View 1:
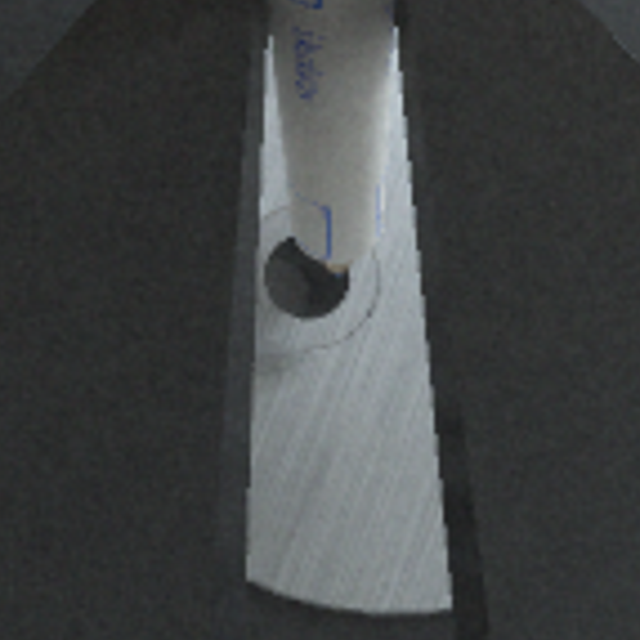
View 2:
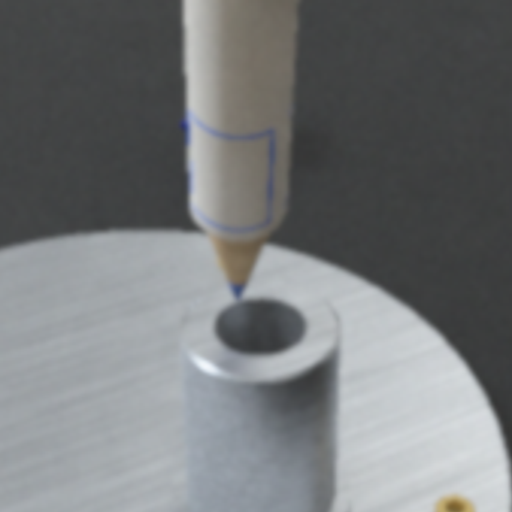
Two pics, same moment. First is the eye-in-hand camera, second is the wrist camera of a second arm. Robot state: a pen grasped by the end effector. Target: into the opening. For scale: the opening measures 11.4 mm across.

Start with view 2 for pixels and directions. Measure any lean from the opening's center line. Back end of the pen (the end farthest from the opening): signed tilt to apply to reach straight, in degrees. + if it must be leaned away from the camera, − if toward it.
19°
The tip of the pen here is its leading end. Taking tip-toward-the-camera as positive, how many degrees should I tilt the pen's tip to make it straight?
19 degrees
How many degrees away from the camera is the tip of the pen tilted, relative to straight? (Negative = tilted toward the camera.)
19°
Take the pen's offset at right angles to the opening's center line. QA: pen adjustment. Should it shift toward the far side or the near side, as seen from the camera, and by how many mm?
Near side, 2.1 mm
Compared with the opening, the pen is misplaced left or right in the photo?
Left
